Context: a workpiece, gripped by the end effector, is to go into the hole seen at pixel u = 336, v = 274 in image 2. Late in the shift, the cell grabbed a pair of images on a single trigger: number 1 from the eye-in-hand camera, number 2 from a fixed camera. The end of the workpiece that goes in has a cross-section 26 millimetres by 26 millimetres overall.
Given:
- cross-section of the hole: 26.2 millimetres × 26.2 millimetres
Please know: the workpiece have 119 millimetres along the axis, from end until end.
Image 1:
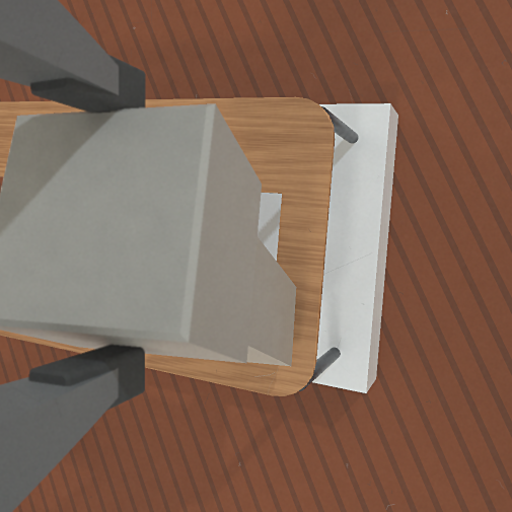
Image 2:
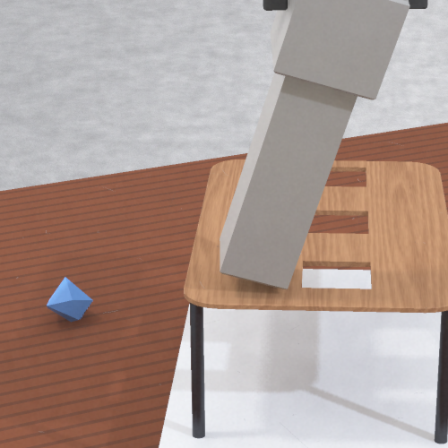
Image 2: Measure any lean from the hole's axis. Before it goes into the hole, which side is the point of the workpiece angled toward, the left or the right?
It's angled toward the left.
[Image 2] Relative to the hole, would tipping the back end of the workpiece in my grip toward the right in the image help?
No
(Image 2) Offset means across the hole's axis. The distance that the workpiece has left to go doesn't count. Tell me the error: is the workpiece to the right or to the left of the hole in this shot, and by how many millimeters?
To the left, 31.9 millimeters
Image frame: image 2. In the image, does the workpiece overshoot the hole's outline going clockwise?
No.
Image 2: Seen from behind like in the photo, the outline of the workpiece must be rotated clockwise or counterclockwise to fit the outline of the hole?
clockwise
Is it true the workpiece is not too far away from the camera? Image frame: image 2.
Yes
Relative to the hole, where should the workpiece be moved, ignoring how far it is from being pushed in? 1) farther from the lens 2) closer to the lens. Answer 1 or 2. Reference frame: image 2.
1
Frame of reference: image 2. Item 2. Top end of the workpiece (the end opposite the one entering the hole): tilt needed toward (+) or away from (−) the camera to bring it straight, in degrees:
-6°
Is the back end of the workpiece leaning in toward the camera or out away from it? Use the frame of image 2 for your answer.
toward
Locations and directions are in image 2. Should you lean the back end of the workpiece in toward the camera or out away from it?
away
